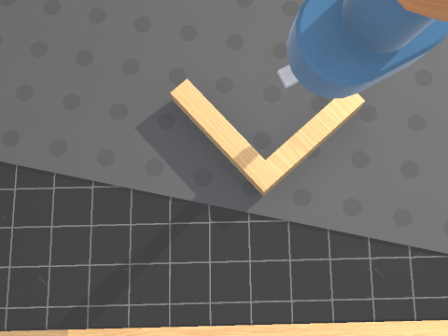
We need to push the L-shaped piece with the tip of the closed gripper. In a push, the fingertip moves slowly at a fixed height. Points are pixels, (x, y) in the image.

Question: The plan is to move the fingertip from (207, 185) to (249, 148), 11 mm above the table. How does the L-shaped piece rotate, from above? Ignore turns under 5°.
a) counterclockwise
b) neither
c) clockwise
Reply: b
